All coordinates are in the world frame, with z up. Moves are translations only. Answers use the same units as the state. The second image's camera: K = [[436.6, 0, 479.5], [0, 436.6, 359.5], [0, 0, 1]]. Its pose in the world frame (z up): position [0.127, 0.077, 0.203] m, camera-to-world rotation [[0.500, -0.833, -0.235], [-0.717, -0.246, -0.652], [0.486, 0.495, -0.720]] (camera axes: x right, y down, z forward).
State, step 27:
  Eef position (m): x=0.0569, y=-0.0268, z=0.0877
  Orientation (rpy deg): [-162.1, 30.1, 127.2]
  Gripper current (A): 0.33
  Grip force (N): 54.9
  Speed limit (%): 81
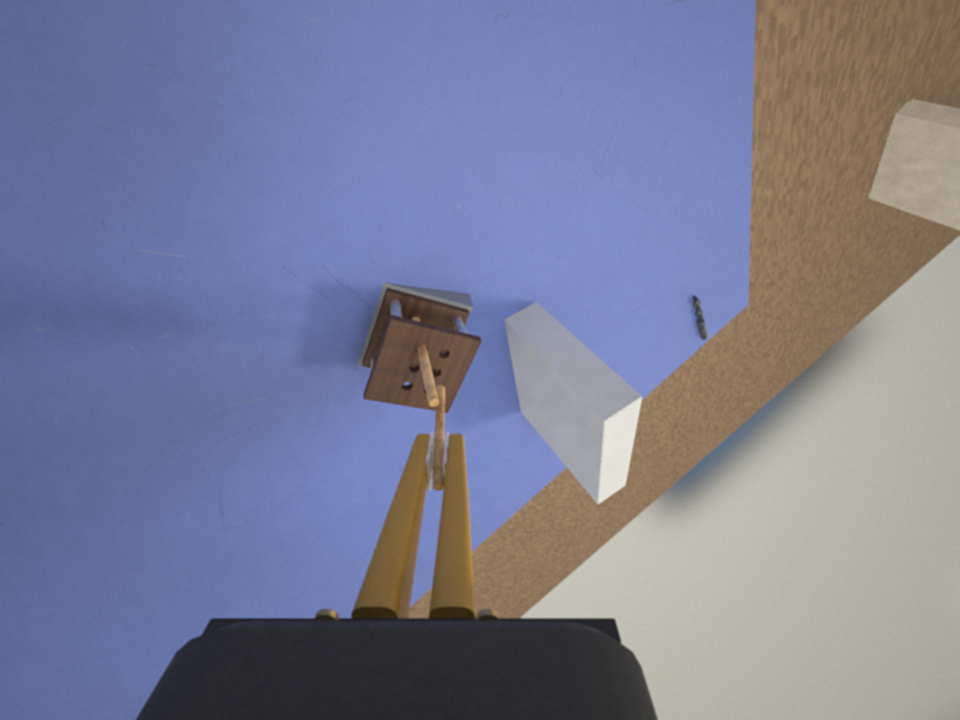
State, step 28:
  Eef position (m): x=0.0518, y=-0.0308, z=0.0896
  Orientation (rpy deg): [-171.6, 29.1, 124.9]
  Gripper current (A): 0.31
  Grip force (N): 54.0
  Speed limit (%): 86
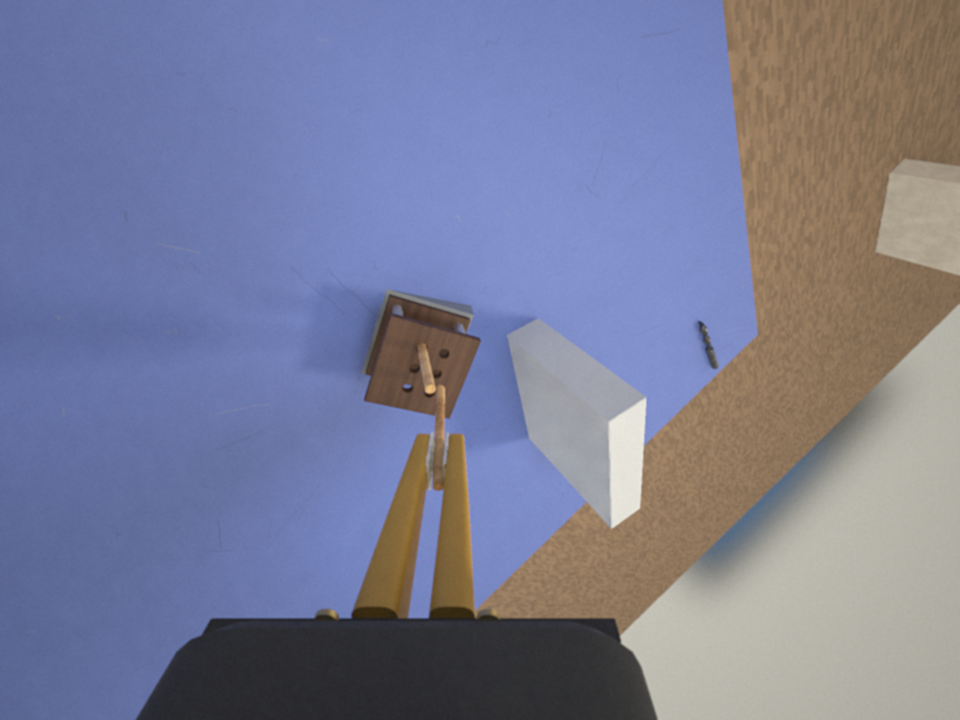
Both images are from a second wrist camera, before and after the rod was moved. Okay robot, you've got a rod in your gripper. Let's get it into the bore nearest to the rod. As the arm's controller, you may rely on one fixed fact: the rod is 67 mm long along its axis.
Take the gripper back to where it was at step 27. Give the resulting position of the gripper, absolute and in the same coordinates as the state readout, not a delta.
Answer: x=0.0569, y=-0.0268, z=0.0877
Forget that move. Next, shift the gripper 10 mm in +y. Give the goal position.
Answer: x=0.0518, y=-0.0208, z=0.0896
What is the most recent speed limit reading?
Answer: 86%
